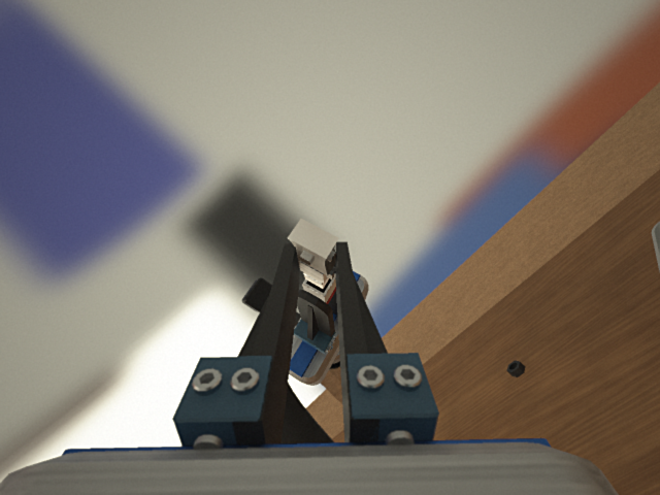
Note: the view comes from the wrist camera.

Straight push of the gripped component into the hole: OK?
Yes. It's lined up and straight, so guide it straight in.

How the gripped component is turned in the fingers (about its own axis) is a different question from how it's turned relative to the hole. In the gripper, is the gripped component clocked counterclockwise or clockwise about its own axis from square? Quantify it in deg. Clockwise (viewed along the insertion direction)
31.4° clockwise
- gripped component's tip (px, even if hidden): (319, 276)
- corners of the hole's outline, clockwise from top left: (316, 266), (333, 276), (323, 292), (306, 283)
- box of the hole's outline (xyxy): [306, 266, 333, 292]
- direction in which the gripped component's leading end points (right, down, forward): [0.02, 0.39, 0.92]
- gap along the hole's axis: 5.7 mm
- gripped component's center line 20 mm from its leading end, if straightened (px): (317, 262)
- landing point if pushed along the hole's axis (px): (320, 279)
